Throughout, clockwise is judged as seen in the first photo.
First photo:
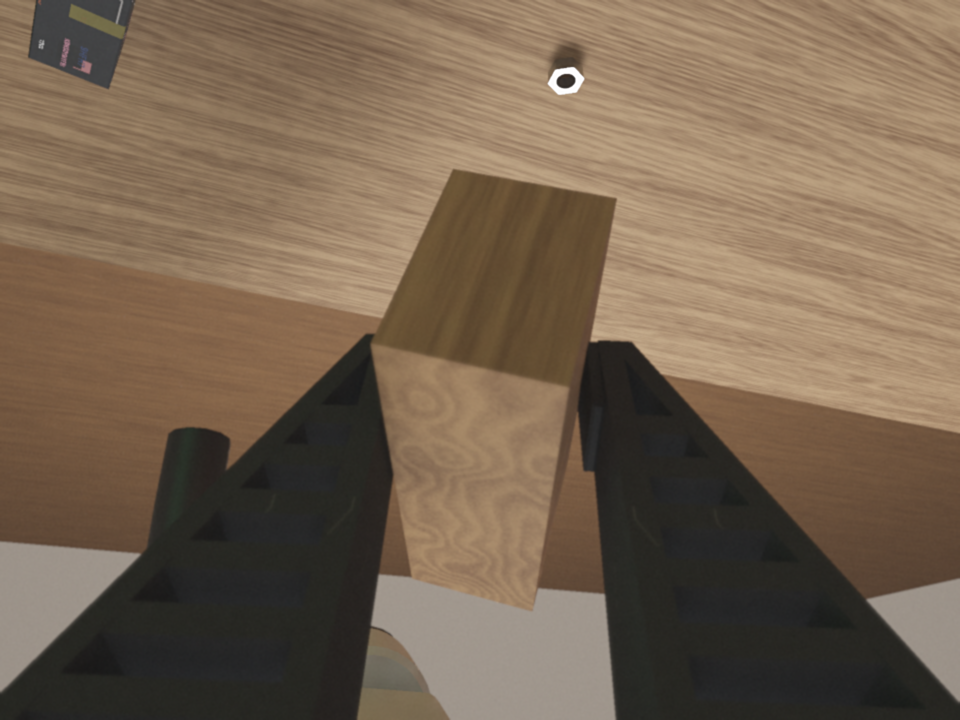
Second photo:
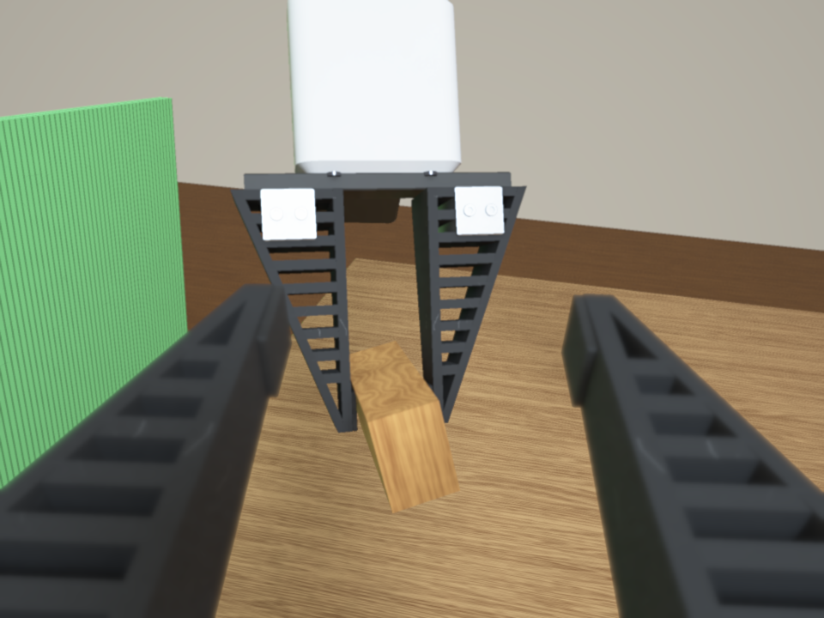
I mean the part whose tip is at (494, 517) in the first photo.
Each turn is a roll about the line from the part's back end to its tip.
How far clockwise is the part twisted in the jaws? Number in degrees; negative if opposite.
+13.3
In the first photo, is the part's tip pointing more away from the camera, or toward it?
away
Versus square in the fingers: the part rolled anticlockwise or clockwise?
clockwise
